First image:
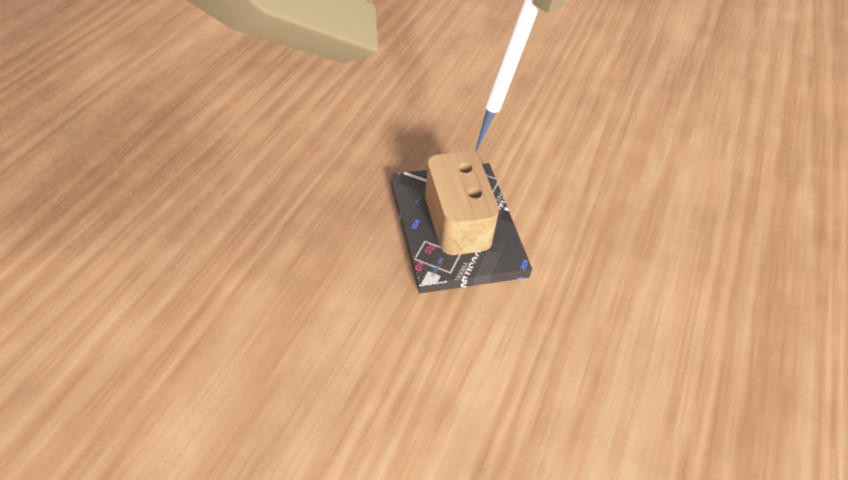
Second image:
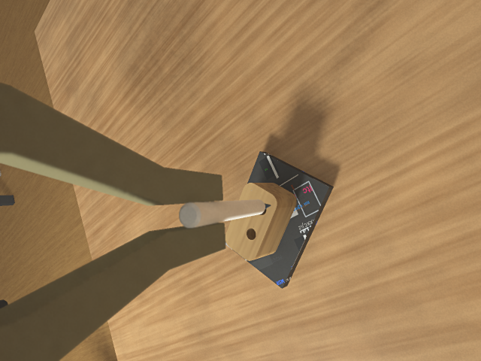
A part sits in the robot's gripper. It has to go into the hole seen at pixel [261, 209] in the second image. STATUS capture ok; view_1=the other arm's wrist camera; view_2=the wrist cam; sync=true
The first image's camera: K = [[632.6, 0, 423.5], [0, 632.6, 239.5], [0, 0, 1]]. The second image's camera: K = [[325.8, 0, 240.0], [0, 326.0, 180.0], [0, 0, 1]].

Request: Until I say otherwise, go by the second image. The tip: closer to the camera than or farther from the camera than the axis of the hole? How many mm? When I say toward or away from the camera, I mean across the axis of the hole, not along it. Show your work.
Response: The second image: tip at (270, 205), hole at (261, 209)
The first image: tip at (476, 151), hole at (465, 167)
Let g be the gap along the axis, d the offset away from the second image's camera, and s the offset downward in the second image
s ≈ -1.7 mm
In the second image it looks -5.6 mm out along the axis: 0.56 g + 0.83 d + 0.01 s = -5.6
In the first image it looks 9.6 mm out along the axis: 0.73 g - 0.56 d - 0.39 s = 9.6
Solving: g = 4.7 mm, d = -9.9 mm
Answer: closer, 9.9 mm

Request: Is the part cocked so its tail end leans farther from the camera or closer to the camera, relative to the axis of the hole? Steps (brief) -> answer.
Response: Tip at (270, 205)
50 mm back along its center line: (243, 208)
If it were straight, that would be at (216, 211)
The difference has a component of 24.5 px closer to the camera
At about 1.58 px/mm, that's 24.5 / 1.58 = 15.5 mm
Its tail end leans asin(15.5 / 50) = 18° that way, so its tip points farther from the camera
Answer: closer
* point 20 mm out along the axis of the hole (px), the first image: (469, 139)
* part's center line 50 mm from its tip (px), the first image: (508, 64)
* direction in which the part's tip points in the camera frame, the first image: [-0.27, 0.77, 0.58]
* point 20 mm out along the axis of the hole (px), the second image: (242, 211)
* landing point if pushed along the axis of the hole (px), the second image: (274, 204)
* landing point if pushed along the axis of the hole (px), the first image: (474, 157)

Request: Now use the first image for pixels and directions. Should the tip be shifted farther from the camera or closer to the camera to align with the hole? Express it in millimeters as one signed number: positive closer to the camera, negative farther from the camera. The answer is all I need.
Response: 9.2
